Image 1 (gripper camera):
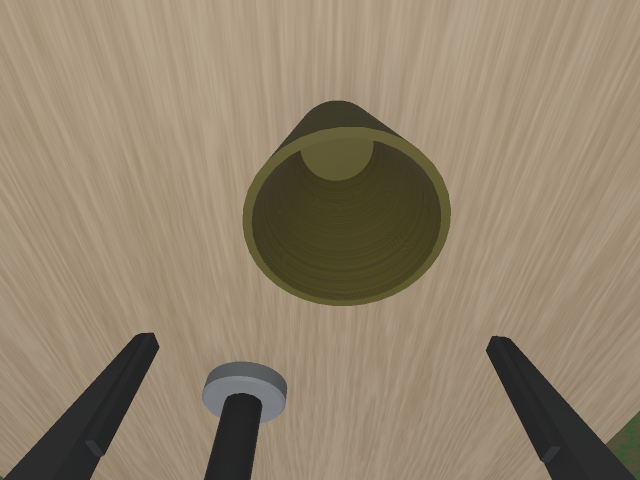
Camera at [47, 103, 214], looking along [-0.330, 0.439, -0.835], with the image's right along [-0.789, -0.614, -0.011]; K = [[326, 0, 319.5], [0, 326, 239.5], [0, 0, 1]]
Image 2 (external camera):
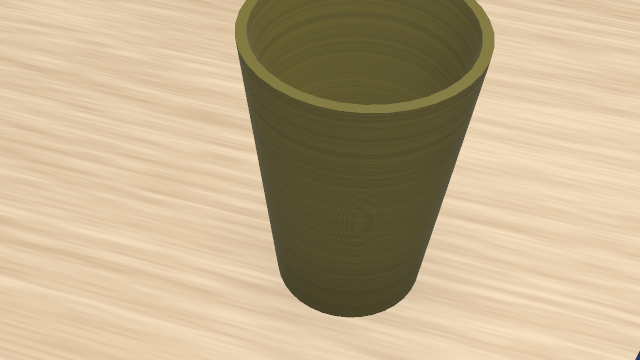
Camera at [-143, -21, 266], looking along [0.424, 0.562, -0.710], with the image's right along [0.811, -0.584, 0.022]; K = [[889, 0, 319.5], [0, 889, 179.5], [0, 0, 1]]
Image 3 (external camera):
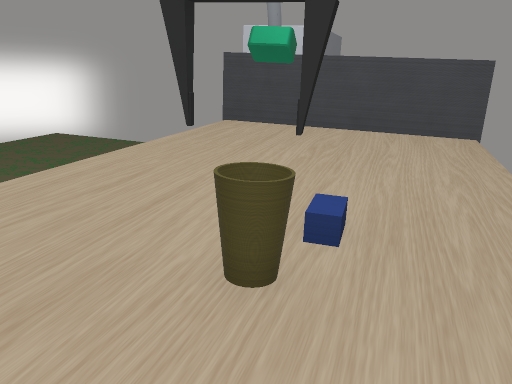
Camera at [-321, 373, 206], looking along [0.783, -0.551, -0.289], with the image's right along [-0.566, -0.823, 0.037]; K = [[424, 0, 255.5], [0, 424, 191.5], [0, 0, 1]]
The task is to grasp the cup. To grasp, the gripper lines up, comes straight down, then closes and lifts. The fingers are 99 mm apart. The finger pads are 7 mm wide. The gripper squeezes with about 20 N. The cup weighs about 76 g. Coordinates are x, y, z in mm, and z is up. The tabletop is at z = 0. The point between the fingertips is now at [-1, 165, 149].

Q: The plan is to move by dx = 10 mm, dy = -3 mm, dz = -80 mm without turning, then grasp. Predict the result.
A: A finger hits the cup on the way in.

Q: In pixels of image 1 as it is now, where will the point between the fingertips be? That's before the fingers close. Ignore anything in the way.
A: [310, 196]
